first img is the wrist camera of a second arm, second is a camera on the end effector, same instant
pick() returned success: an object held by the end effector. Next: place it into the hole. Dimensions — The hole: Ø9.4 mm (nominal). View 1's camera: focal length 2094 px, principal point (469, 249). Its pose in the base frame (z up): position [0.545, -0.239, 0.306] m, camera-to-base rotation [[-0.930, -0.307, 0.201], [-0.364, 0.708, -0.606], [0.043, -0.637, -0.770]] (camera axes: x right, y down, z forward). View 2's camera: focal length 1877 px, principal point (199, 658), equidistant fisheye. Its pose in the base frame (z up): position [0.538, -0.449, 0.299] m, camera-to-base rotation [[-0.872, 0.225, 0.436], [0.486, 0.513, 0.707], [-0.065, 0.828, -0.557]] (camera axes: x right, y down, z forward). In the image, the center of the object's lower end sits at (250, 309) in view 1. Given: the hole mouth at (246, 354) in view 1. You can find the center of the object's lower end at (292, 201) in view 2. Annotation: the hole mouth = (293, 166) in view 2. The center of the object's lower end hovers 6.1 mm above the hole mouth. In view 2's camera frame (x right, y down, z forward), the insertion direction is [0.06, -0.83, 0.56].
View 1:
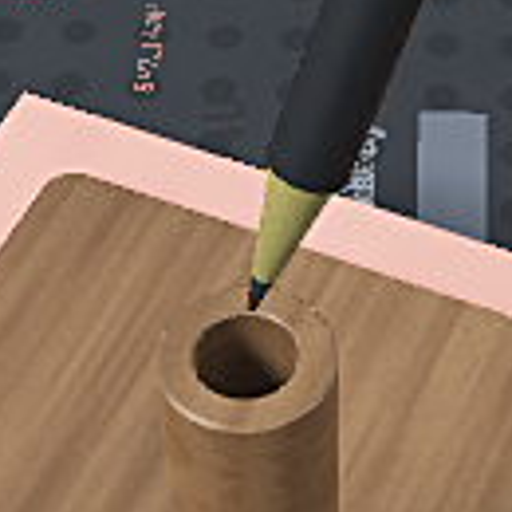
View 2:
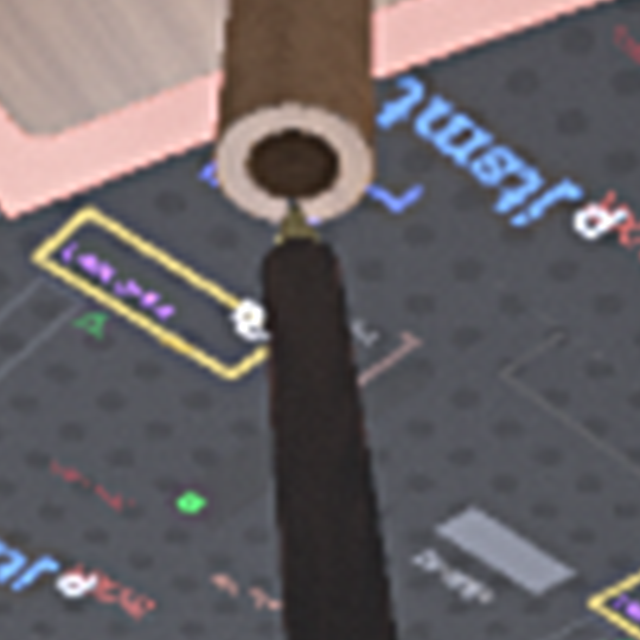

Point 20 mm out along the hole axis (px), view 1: (236, 209)
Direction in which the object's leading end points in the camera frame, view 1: [-0.34, 0.72, 0.61]
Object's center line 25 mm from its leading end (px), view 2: (305, 310)
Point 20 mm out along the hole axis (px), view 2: (286, 305)
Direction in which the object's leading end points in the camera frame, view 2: [0.00, -0.59, 0.81]
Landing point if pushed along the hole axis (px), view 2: (294, 160)
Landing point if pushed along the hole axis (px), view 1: (253, 351)

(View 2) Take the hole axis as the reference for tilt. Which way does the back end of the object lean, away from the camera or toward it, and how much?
Toward the camera, 19.8 degrees.

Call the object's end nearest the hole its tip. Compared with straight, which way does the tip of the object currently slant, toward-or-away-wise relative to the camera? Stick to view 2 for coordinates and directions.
Away from the camera

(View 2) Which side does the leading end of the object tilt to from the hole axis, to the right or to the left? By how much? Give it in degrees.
3.5 deg left

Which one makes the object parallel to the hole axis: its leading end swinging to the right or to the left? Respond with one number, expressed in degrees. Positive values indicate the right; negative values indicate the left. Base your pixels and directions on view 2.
3.5

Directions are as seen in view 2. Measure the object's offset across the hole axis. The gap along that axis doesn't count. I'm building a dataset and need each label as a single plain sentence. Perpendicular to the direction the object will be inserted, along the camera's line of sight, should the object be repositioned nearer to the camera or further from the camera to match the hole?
It should be repositioned further from the camera.
